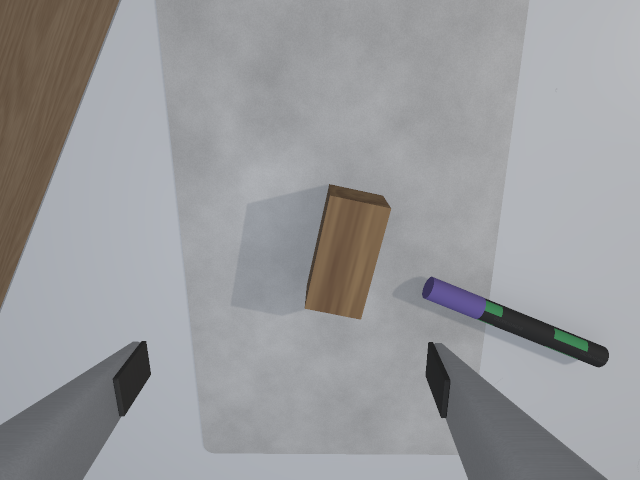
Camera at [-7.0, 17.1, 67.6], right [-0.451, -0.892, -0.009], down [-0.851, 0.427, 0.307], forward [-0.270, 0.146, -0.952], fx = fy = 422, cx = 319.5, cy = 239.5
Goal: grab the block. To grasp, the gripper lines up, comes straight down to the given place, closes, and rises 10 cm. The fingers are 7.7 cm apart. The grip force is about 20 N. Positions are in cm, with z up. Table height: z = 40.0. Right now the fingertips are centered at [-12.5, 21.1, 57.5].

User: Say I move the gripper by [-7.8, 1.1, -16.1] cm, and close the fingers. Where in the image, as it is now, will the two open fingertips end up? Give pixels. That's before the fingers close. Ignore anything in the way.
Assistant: [290, 318] and [400, 318]

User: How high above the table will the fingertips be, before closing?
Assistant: 1.4 cm

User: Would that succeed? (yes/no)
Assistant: no

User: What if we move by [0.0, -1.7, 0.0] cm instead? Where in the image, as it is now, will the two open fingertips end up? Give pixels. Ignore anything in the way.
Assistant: [201, 333] and [485, 334]

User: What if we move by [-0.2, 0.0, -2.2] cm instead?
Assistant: [178, 323] and [413, 324]

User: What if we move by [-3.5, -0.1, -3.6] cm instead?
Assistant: [240, 374] and [442, 374]
